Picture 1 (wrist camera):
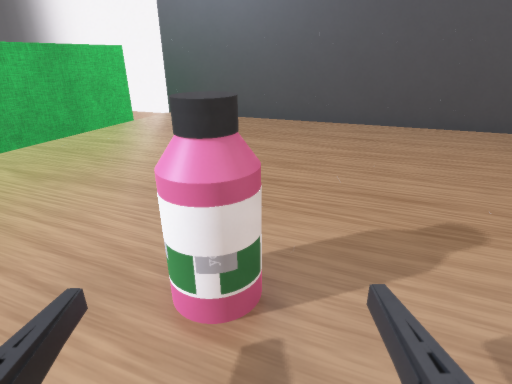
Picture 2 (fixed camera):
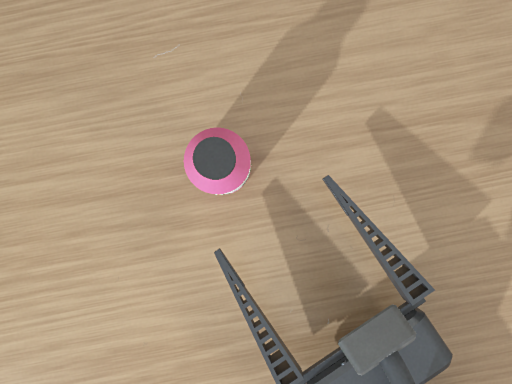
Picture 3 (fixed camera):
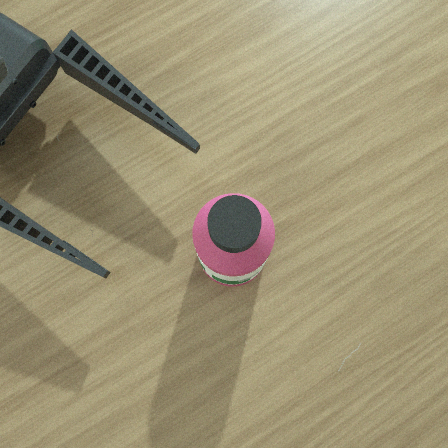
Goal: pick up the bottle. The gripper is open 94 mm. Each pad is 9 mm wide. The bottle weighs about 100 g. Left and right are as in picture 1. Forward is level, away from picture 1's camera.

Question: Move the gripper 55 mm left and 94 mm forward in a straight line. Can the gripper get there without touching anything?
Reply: No
